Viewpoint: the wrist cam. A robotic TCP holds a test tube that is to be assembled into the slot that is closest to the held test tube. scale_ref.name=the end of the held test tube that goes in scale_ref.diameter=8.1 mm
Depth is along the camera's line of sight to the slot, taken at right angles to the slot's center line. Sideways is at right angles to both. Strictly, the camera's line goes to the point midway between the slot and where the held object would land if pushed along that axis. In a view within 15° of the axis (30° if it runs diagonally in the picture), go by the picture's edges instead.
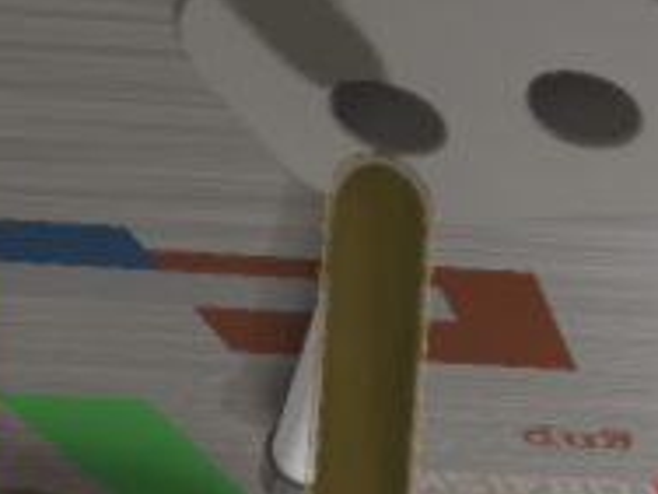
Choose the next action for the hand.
It's lined up and straight, so slide it straight in.
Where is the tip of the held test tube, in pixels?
(385, 161)
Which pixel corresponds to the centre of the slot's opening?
(386, 119)
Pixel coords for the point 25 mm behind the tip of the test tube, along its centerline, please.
(362, 464)
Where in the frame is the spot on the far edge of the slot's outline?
(384, 150)
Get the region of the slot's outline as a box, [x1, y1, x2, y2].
[327, 82, 444, 153]
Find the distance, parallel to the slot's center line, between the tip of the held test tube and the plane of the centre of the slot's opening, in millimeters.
3 mm
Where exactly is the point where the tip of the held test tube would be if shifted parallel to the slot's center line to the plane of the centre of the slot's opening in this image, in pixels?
(387, 121)
